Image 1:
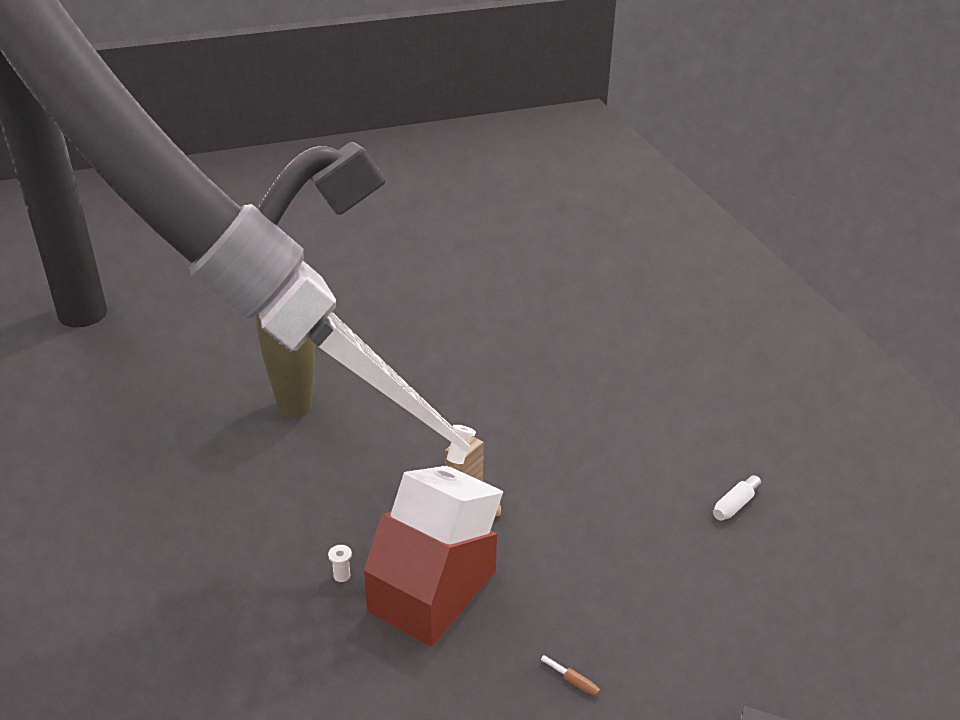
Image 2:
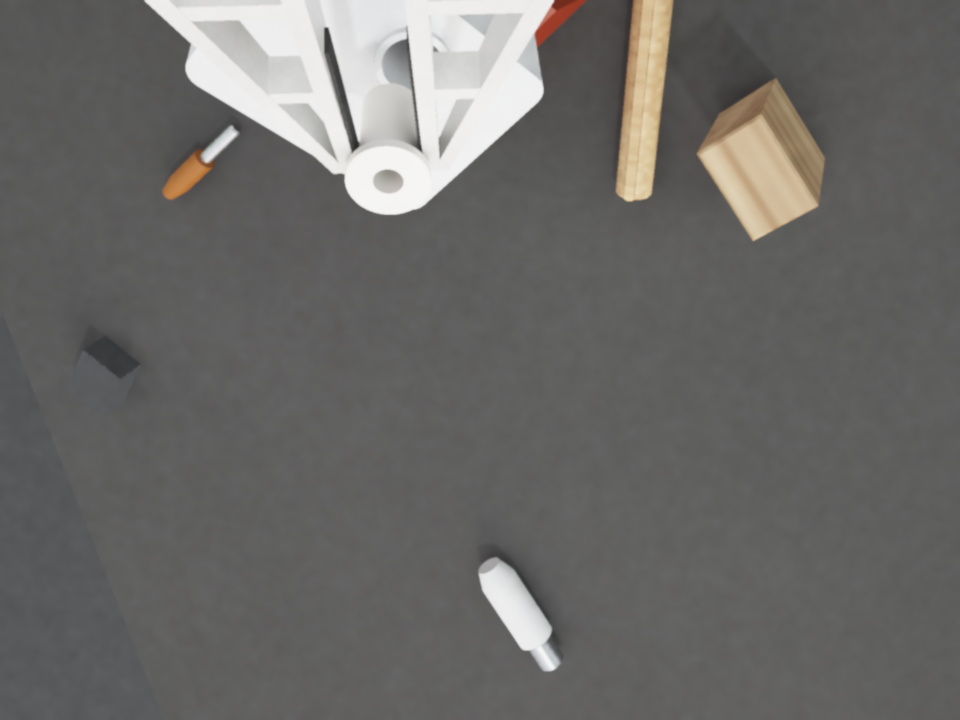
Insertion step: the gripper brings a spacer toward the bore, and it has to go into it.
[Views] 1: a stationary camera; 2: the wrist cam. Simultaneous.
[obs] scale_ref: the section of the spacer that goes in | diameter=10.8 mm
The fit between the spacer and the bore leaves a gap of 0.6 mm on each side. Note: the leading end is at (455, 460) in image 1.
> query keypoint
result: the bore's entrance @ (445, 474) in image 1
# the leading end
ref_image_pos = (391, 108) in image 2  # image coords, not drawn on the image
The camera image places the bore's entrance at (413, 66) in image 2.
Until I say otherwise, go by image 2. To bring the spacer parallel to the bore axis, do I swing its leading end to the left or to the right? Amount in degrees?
left, 1°

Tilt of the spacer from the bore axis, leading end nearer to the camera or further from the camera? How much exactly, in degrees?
further, 2°

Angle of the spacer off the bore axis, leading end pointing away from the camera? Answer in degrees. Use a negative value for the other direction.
2

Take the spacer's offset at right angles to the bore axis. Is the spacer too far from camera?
Yes

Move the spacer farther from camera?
No
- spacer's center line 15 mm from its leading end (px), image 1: (461, 438)
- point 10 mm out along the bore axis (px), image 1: (450, 459)
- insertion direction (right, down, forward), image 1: [-0.31, 0.94, 0.13]
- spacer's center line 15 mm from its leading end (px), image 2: (389, 159)
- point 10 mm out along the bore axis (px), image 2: (413, 98)
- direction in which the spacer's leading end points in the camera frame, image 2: [-0.04, -0.77, 0.63]
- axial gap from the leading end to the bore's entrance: 10.7 mm
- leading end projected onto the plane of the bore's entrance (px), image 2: (391, 74)
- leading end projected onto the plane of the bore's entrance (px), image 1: (449, 476)

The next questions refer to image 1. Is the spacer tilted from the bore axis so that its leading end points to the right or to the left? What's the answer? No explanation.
right

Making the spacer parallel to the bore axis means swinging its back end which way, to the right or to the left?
right
